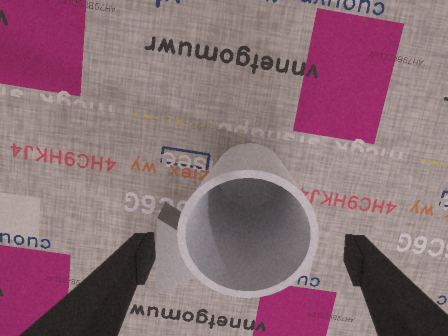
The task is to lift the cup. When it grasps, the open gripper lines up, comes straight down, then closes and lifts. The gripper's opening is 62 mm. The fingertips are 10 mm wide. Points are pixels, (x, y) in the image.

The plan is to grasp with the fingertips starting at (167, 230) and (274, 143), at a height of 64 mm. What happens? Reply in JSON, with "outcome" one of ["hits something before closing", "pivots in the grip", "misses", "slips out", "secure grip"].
{"outcome": "slips out"}
